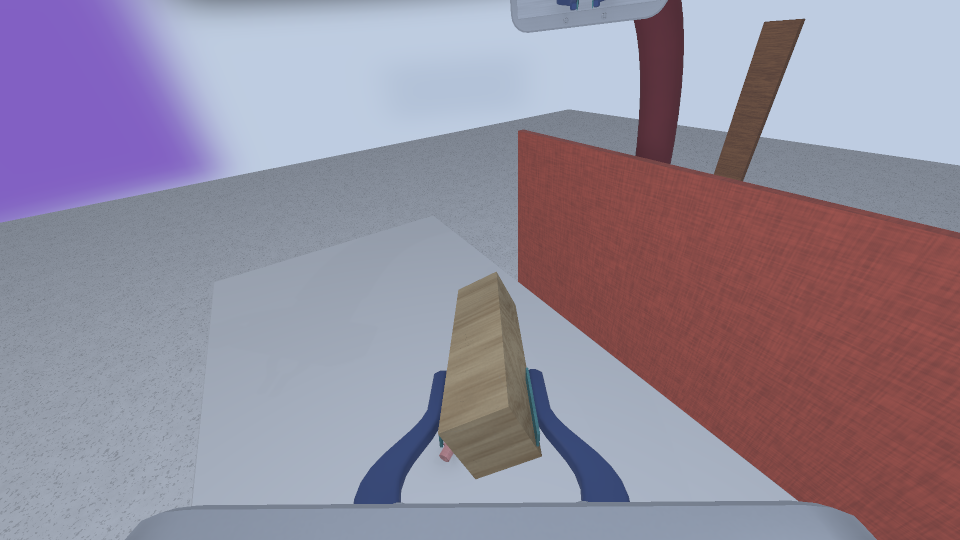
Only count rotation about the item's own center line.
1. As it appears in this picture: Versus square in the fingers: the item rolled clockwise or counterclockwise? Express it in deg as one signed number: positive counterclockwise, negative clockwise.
27
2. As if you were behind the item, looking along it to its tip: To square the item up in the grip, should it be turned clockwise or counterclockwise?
Clockwise
